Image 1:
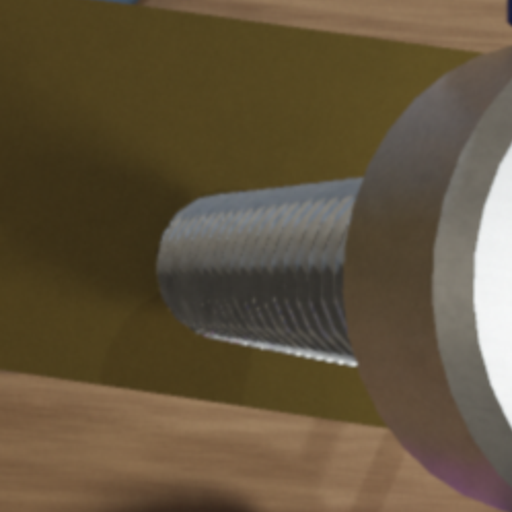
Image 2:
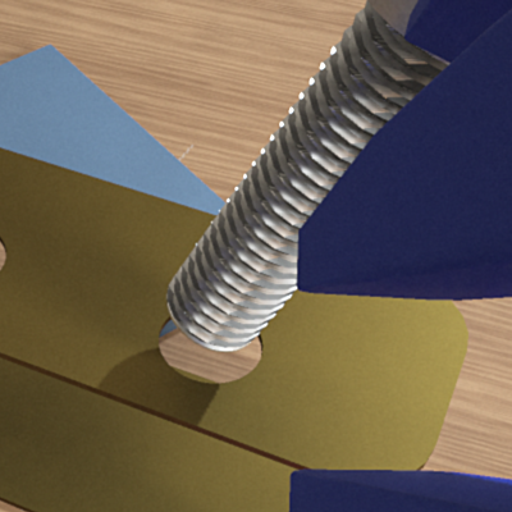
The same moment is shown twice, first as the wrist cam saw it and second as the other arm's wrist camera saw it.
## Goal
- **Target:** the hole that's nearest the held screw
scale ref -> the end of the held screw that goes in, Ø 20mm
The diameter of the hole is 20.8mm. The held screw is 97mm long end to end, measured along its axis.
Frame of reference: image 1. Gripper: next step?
Tilt the held screw's back end 19 deg left, pivoting on its tip. Move the held screw 1 mm right and 1 mm toward the top of the picture. Then push it straight in.
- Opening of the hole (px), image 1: [227, 260]
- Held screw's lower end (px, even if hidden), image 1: [222, 267]
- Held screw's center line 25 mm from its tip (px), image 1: [292, 269]
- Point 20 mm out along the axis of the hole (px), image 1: [230, 263]
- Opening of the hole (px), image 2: [210, 342]
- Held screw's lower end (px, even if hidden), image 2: [210, 311]
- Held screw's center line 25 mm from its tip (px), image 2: [271, 233]
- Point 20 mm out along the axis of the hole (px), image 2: [222, 274]
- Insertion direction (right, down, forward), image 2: [0.04, 0.61, 0.79]
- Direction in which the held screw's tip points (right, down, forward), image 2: [-0.27, 0.51, 0.81]
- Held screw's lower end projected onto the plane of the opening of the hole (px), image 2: [205, 343]
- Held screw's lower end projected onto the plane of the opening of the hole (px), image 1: [221, 265]
